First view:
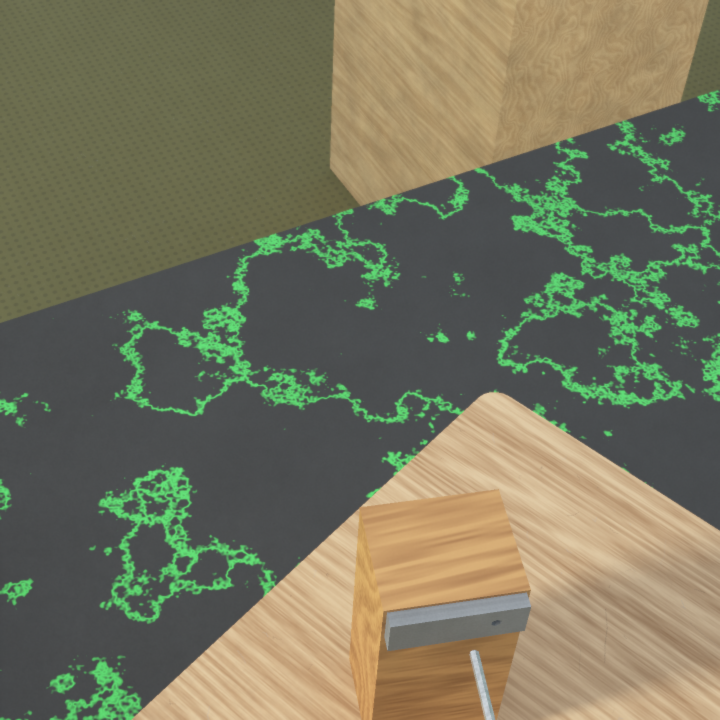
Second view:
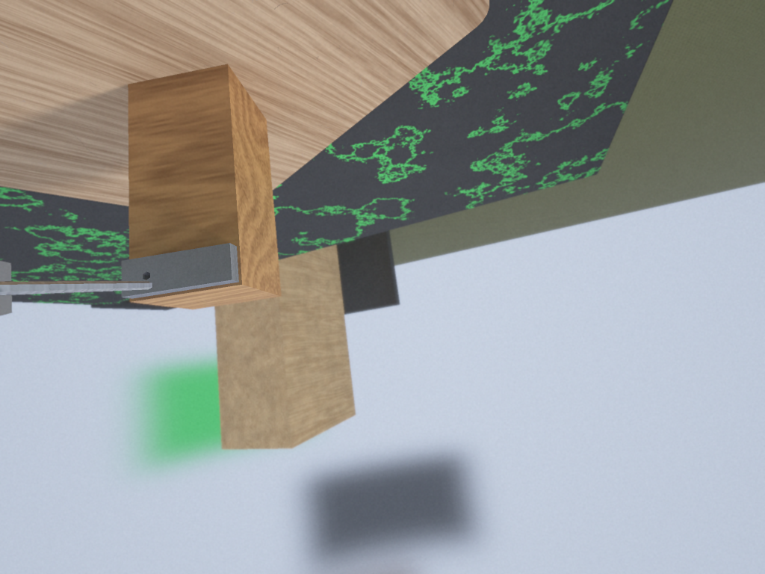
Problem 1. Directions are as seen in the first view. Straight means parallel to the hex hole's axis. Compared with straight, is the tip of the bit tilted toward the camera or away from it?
The tip is tilted 11° away from the camera.
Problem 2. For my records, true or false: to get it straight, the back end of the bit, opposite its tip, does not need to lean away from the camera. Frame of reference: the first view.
False
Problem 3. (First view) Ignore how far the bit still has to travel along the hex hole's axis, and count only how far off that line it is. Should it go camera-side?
No.
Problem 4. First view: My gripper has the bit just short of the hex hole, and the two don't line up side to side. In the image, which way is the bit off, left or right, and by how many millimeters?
Left, 10.5 mm
